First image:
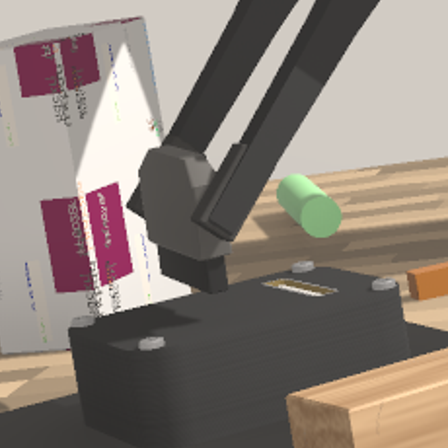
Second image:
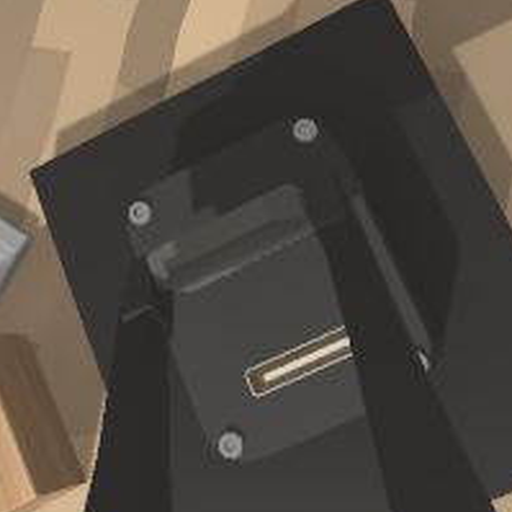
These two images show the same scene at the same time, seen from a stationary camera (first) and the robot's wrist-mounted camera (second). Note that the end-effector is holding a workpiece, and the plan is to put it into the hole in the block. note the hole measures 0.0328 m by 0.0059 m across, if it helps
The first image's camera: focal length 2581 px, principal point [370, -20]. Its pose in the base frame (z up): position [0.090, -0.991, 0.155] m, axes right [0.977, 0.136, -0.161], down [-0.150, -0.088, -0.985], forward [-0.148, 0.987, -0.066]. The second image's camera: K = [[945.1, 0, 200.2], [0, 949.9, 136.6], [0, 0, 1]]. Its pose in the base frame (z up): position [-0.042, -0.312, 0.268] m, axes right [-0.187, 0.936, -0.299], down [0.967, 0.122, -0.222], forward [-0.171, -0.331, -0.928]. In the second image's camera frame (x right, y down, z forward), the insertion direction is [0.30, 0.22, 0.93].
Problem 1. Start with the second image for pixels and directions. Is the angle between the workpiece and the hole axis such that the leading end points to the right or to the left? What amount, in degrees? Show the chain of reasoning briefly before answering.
Leading end at [260, 247]
30 mm back along its center line: [219, 235]
If it were straight, that would be at [226, 231]
The difference has a component of 7.2 px to the left
At about 4.53 px/mm, that's 7.2 / 4.53 = 1.6 mm
Its back end leans asin(1.6 / 30) = 3° that way, so its leading end points to the right
So: right, 3°
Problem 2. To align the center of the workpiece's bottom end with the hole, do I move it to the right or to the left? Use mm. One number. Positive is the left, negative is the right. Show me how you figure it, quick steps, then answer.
Leading end at [260, 247], hole at [311, 356]
Gap along the axis ≈ 7.6 mm
Pushed straight in, it lands at [267, 251]
Its miss has a component of 41.8 px to the left
Scale that way ≈ 4.02 px/mm
Offset = 41.8 / 4.02 = 10.4 mm
So: -10.4
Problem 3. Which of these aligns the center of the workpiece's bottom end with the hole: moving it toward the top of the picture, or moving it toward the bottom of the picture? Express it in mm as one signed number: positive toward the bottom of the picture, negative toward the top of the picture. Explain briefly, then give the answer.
Leading end at [260, 247], hole at [311, 356]
Gap along the axis ≈ 7.6 mm
Pushed straight in, it lands at [267, 251]
Its miss has a component of 106.5 px toward the top of the picture
Scale that way ≈ 4.17 px/mm
Offset = 106.5 / 4.17 = 25.5 mm
So: 25.5
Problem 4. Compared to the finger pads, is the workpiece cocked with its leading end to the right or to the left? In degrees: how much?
right, 3°
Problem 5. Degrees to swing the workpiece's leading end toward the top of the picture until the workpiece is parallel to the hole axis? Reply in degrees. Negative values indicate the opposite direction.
-1
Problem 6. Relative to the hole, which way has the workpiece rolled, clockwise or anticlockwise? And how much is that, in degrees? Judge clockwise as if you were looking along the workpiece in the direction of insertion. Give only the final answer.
0°
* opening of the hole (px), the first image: [299, 287]
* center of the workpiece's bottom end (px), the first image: [194, 282]
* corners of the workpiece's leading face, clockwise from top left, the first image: [160, 274], [180, 270], [230, 289], [209, 294]
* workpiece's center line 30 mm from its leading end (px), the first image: [177, 164]
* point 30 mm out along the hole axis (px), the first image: [280, 171]
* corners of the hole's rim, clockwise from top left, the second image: [246, 372], [368, 317], [379, 340], [255, 395]
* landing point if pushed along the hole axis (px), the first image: [199, 312]
